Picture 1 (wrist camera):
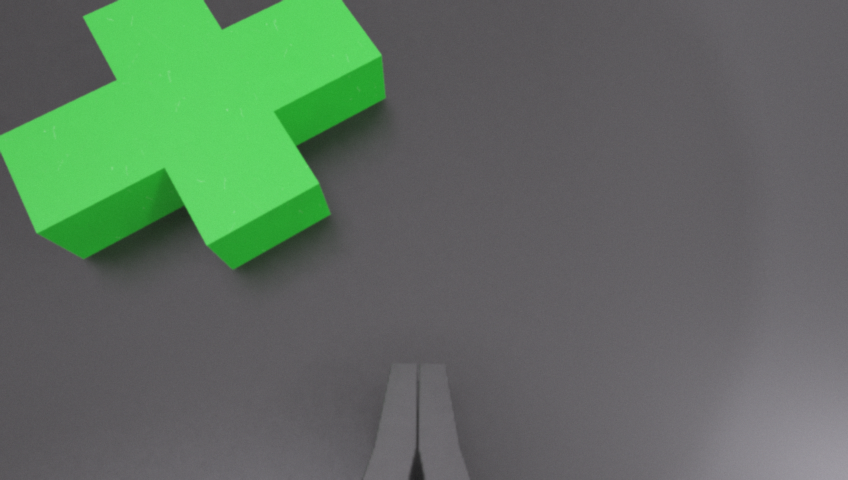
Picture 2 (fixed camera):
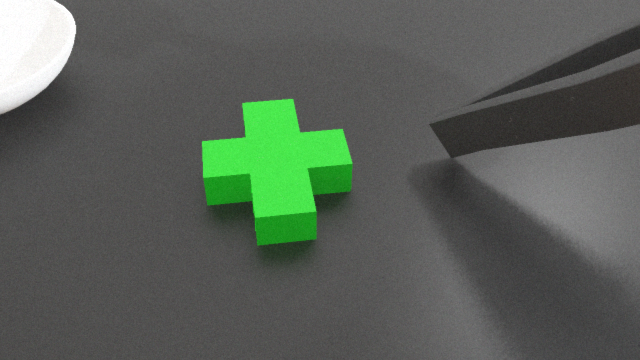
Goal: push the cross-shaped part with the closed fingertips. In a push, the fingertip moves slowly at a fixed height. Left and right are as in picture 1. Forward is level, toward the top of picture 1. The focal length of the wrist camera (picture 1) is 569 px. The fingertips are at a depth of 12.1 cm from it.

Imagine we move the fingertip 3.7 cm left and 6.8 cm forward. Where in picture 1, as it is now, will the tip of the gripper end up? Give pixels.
(271, 125)

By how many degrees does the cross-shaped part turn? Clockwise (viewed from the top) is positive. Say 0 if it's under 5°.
-14

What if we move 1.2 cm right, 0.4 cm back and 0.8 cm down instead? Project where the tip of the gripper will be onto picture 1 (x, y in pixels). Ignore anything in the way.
(473, 426)

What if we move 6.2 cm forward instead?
(418, 146)
